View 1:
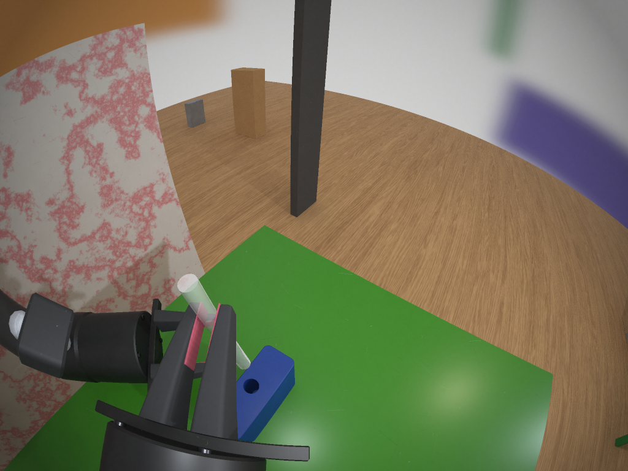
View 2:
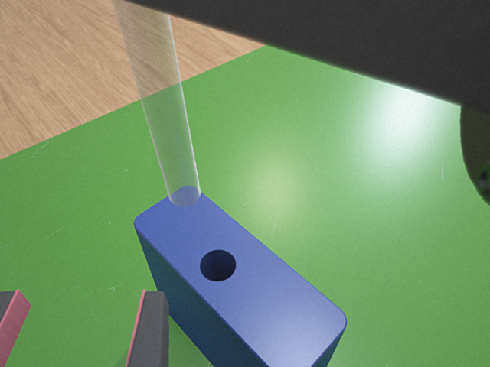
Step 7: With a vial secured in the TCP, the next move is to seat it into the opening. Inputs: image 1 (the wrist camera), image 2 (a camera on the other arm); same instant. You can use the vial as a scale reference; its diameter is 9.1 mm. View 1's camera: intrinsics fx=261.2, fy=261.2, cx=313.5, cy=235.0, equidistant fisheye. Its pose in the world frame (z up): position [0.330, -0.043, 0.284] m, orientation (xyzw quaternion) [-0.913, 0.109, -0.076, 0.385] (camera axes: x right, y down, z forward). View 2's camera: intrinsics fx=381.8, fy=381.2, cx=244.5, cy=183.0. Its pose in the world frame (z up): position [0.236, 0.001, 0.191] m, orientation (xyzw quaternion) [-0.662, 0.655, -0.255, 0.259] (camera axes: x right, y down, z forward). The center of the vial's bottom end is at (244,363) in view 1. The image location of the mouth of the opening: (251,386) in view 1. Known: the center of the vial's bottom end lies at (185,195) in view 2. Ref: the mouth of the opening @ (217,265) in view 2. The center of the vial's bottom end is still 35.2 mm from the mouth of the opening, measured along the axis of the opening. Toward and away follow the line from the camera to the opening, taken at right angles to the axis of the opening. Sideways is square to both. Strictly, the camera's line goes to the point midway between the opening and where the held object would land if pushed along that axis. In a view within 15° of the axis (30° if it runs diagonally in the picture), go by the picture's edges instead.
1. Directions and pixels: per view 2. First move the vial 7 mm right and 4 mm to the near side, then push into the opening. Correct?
Not yet. Swing the vial's tail end 4 degrees to the far side, pivoting on its bottom. Then make that move, and push it straight in.
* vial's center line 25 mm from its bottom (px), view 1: (234,351)
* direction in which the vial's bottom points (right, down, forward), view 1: [0.02, 0.72, 0.70]
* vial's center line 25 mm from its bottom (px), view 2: (170,132)
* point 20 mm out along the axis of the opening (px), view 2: (214,232)
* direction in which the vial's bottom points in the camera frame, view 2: [0.02, 0.62, 0.78]
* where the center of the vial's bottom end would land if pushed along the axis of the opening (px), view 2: (196,259)
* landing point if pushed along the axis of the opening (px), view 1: (252,376)
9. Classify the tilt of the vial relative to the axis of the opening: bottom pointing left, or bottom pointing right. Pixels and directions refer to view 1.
right
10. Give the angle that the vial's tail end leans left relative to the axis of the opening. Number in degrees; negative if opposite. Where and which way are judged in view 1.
3
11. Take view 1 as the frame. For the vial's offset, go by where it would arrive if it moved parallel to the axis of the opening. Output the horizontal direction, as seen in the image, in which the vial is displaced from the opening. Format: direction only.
right
